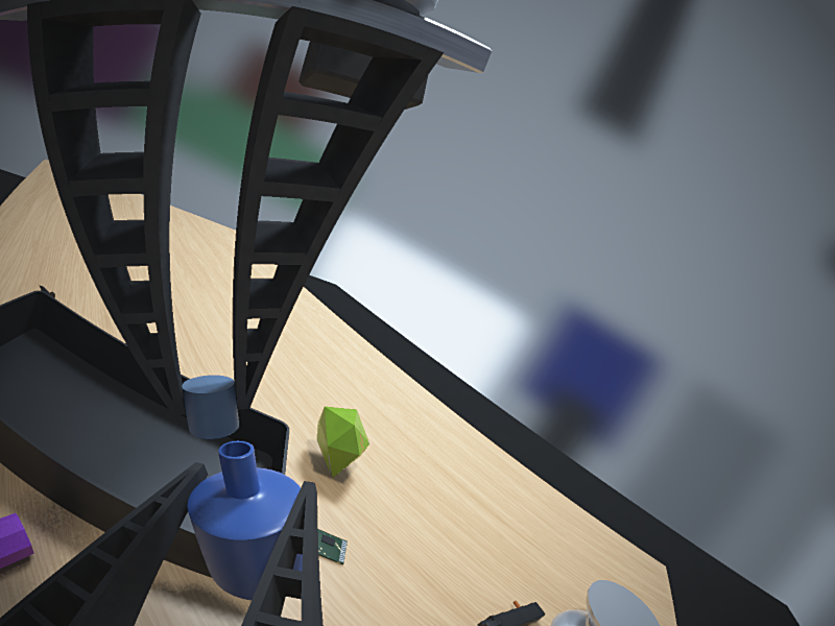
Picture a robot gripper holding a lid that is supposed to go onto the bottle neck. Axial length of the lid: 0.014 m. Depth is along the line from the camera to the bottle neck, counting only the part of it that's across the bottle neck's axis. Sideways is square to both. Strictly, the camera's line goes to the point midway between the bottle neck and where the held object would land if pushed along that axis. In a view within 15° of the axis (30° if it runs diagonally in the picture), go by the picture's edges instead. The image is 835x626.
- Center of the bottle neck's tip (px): (235, 449)
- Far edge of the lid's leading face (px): (213, 416)
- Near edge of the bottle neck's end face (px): (237, 458)
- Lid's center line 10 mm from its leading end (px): (209, 395)
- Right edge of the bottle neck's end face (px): (253, 447)
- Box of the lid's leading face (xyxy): [189, 416, 239, 439]
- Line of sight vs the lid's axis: 64.8°
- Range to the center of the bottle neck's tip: 11.8 cm
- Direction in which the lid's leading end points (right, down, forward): [-0.05, 0.99, 0.16]
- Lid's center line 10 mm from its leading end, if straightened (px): (209, 395)

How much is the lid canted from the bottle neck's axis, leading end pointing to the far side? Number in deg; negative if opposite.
+0.3

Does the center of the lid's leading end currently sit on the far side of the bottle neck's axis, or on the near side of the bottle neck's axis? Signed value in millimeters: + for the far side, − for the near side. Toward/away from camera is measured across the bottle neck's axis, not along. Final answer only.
-1.8
